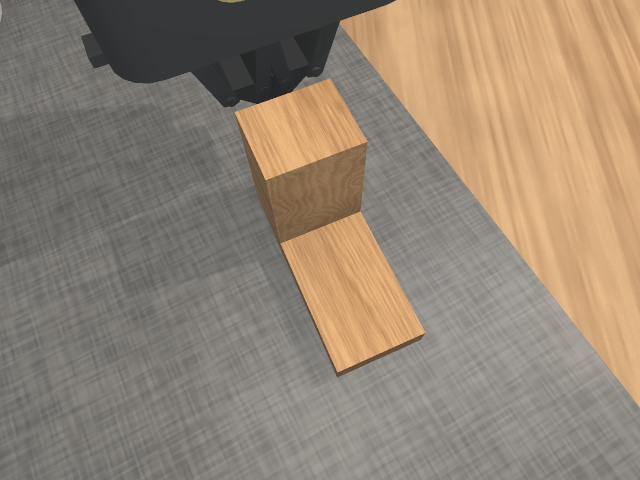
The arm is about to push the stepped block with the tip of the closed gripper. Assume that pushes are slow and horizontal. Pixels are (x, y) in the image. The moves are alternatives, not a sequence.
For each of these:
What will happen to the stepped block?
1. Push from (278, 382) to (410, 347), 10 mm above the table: It slides, and turns counterclockwise by about 30° (seen from above).
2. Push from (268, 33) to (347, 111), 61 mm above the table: It slides, and turns clockwise by about 20° (seen from above).
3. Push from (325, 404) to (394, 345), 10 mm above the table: It slides, and turns counterclockwise by about 25° (seen from above).
